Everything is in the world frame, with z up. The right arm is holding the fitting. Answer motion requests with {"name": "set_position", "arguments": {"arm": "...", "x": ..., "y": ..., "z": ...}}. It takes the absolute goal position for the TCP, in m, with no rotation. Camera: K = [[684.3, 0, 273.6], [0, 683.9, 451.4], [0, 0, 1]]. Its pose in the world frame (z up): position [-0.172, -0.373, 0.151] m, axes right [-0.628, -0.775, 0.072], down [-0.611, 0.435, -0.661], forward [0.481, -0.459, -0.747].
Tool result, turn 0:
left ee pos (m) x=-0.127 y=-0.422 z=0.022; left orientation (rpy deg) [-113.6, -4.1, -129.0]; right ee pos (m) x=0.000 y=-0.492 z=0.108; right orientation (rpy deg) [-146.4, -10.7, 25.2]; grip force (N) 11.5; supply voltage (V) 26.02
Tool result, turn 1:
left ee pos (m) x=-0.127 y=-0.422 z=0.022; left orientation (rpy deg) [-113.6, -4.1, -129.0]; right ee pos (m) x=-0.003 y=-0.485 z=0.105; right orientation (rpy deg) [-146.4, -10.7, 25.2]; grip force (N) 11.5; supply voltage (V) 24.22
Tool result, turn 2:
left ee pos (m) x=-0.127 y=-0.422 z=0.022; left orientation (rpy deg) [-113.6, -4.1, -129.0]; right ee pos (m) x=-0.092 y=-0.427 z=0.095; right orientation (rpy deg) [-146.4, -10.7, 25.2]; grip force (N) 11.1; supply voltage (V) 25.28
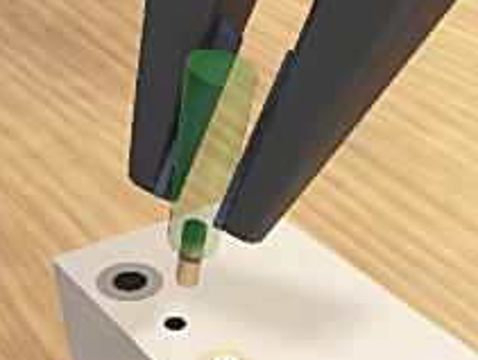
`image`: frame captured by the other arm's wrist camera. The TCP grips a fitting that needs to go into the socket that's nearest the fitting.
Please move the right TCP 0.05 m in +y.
{"name": "set_position", "arguments": {"arm": "right", "x": -0.092, "y": -0.377, "z": 0.095}}
